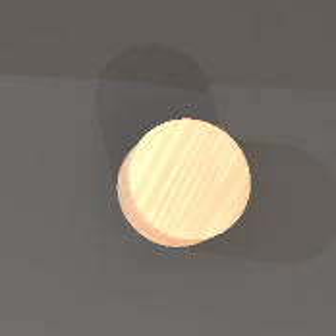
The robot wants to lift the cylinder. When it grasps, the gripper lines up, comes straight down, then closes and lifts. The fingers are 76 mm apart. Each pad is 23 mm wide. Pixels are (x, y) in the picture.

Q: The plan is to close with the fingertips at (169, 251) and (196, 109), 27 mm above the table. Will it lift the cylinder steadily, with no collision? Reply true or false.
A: true
